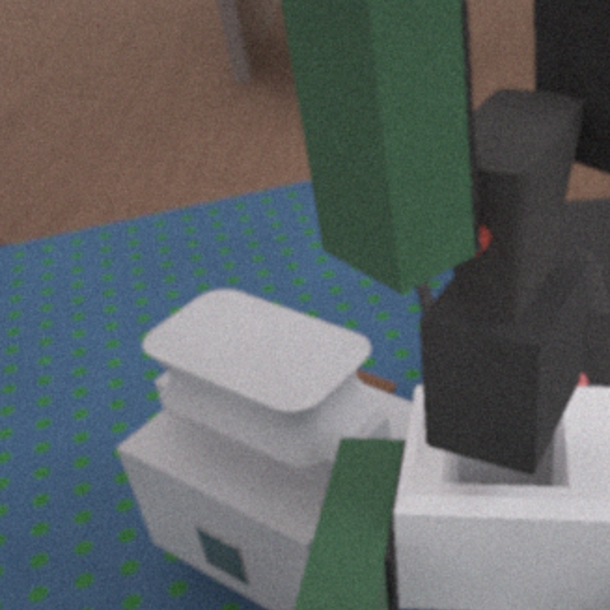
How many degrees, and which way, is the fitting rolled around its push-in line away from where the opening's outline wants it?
19.6° clockwise.
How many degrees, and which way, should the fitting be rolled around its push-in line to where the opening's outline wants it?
19.6° counterclockwise.
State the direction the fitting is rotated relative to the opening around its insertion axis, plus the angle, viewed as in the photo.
clockwise, 19.6°
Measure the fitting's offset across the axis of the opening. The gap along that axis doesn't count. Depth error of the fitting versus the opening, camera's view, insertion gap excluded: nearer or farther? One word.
nearer
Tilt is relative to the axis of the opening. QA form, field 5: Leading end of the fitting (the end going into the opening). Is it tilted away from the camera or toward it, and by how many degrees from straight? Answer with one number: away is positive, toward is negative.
5.7°
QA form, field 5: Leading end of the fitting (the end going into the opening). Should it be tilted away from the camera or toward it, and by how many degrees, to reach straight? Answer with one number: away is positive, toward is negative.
-5.7°
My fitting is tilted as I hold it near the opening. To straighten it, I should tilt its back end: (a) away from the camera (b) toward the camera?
a
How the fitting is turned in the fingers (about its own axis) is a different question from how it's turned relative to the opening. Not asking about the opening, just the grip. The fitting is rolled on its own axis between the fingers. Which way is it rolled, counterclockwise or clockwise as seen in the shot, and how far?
Counterclockwise, 24.3°
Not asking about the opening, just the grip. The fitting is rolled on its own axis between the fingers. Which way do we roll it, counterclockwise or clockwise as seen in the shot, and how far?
Clockwise, 24.3°
